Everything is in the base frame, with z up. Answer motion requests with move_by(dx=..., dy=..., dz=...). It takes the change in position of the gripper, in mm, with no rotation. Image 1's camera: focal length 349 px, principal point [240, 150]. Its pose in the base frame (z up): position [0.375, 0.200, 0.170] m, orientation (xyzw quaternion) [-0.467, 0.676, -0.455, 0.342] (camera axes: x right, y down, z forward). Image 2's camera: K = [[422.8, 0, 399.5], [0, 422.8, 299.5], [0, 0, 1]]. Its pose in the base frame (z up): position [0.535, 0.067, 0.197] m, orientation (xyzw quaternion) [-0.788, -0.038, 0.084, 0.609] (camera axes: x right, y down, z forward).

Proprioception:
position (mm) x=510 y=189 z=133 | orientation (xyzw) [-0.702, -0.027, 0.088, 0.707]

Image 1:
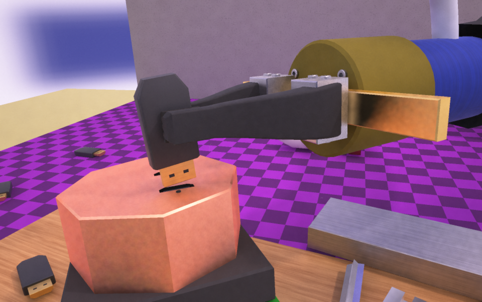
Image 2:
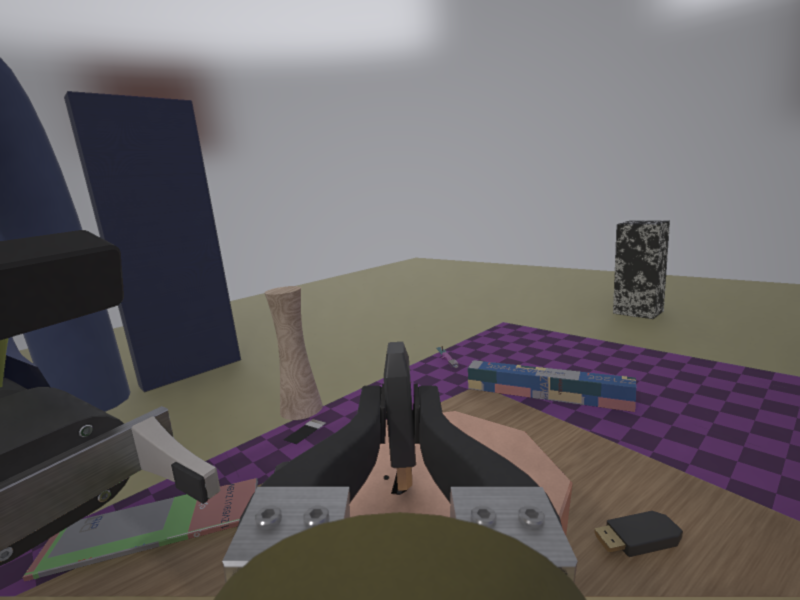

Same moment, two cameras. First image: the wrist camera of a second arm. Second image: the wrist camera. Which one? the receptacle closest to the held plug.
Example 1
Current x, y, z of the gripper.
x=510 y=189 z=133
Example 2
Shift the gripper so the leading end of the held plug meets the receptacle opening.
move_by(dx=-2, dy=2, dz=-2)
